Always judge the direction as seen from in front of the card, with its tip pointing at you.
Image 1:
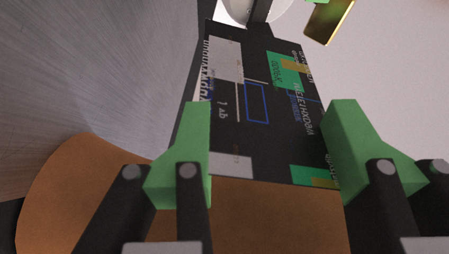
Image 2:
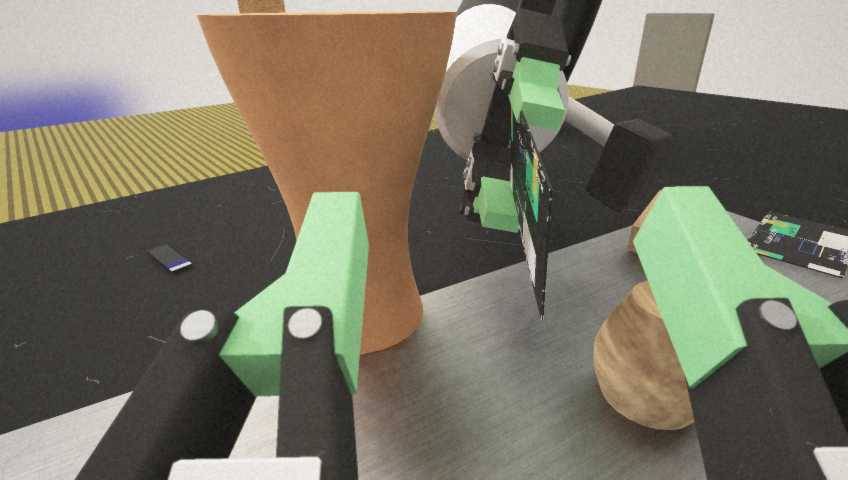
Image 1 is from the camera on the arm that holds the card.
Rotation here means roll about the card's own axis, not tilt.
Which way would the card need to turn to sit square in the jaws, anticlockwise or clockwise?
Clockwise
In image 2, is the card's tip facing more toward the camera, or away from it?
Toward
